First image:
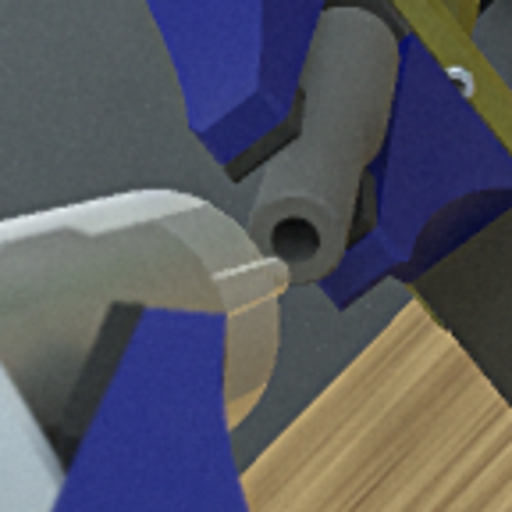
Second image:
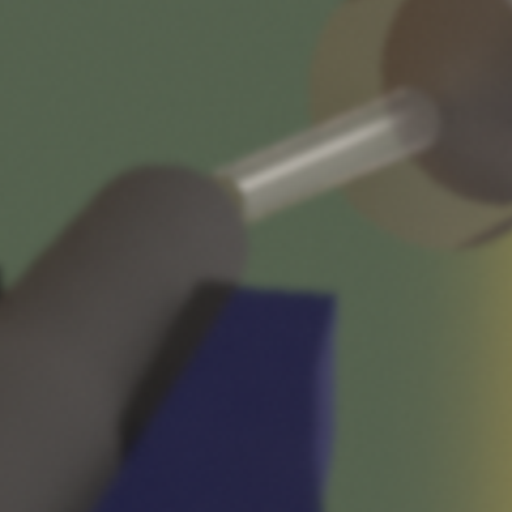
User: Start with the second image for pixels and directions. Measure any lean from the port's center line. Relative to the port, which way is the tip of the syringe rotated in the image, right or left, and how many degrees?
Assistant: Left, 20 degrees

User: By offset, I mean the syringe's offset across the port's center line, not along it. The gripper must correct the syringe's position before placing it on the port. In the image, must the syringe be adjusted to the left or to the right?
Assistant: To the left

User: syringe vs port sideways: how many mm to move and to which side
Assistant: 0.8 mm, left

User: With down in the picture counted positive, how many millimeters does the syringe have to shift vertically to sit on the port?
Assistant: -0.7 mm

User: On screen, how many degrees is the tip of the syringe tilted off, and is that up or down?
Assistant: 3°, up
